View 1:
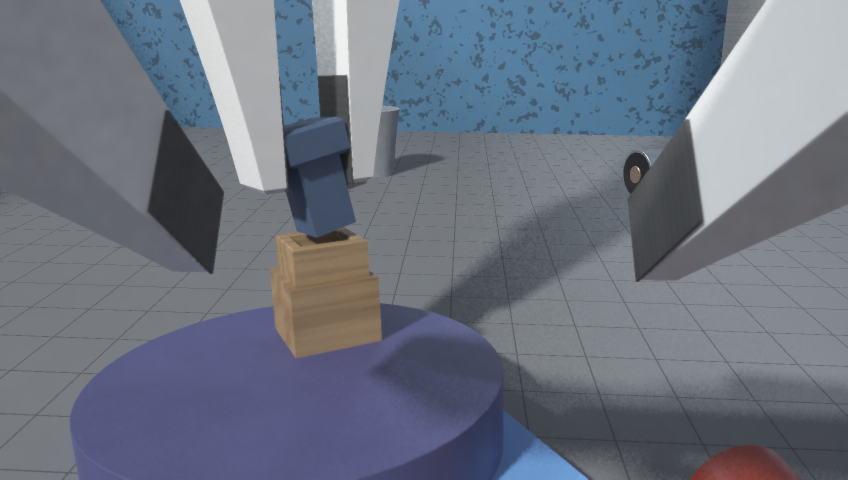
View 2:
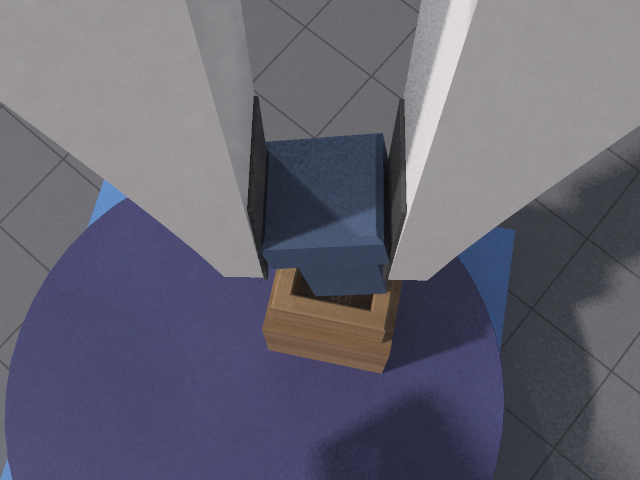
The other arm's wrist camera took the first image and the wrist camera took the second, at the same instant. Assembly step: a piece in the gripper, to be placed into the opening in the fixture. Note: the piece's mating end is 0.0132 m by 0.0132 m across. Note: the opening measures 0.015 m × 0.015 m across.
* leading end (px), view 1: (326, 226)
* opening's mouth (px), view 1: (320, 237)
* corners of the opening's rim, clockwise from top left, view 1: (288, 235), (336, 229), (352, 239), (301, 246)
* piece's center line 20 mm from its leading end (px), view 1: (308, 161)
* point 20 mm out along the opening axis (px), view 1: (315, 169)
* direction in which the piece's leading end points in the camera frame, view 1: [0.20, 0.93, 0.31]
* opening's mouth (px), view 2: (339, 264)
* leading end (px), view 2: (351, 261)
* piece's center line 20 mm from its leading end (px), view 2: (332, 217)
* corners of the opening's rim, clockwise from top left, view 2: (309, 221), (385, 236), (371, 309), (292, 293)
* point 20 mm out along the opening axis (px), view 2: (342, 225)
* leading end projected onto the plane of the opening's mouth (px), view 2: (350, 266)
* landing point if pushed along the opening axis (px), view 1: (326, 236)
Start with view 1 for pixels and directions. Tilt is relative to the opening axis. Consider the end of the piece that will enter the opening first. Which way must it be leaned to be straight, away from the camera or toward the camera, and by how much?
Toward the camera, 3°
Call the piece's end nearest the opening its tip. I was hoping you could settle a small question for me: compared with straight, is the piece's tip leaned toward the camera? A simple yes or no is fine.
No
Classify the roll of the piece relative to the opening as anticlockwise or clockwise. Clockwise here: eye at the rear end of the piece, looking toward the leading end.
anticlockwise
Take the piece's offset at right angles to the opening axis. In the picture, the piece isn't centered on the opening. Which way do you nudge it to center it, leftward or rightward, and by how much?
Leftward, 2.0 mm
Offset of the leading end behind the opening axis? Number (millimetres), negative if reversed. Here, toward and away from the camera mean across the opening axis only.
0.7
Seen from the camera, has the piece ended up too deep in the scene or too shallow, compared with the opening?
Too deep
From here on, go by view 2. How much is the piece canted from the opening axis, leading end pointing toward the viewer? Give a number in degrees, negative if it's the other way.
1
